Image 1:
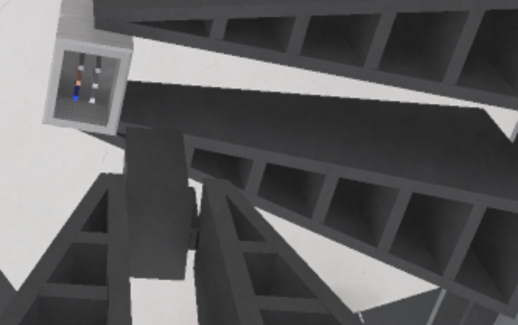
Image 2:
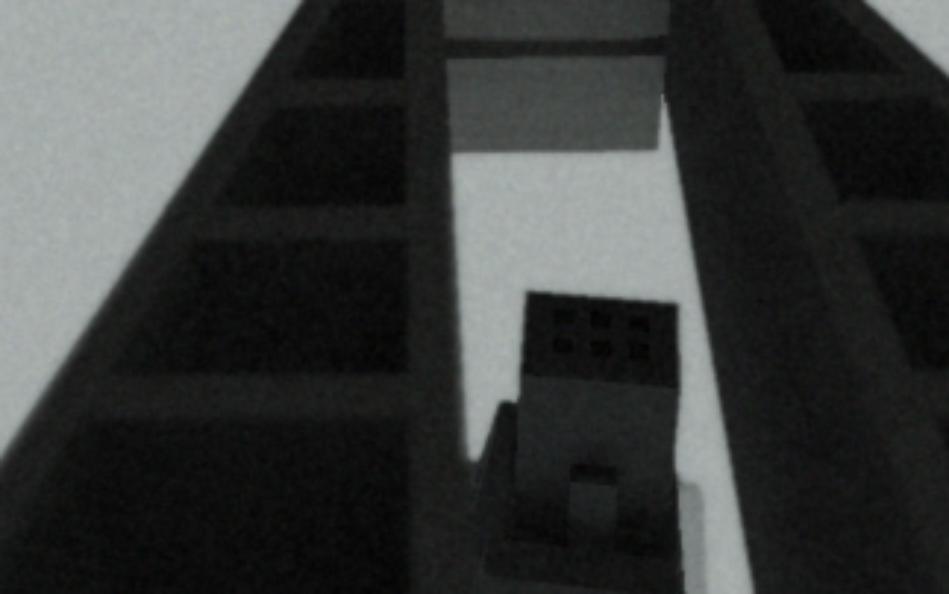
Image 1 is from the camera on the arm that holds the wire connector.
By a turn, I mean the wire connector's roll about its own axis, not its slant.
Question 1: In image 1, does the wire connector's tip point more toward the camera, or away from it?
away
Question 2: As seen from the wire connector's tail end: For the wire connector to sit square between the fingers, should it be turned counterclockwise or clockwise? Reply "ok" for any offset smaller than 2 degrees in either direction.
ok
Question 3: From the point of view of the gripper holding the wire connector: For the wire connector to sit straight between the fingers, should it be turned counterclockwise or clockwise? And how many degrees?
0 degrees
